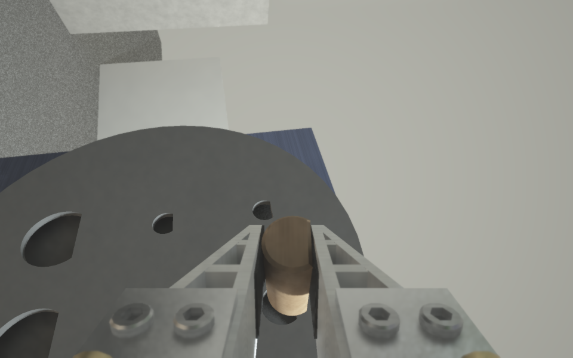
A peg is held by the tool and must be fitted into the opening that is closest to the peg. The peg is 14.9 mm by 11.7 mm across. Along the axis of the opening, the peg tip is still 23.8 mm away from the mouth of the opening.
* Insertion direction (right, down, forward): [-0.04, 0.66, 0.75]
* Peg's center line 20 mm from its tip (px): (292, 262)
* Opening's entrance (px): (281, 303)

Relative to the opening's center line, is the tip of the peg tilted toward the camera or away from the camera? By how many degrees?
3° away

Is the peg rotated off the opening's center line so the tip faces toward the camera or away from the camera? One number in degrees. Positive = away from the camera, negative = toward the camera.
3

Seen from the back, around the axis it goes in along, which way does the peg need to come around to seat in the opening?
Counterclockwise
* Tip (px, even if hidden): (291, 291)
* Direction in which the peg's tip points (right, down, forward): [0.00, 0.62, 0.78]

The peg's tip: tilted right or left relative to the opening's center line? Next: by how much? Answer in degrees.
2° right

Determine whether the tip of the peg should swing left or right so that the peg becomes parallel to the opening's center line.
Left
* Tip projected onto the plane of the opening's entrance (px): (288, 319)

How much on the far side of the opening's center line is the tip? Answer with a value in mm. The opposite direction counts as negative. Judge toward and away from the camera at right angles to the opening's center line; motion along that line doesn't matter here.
-5.5

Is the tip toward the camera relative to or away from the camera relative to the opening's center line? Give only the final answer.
Toward
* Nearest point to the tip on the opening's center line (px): (283, 273)
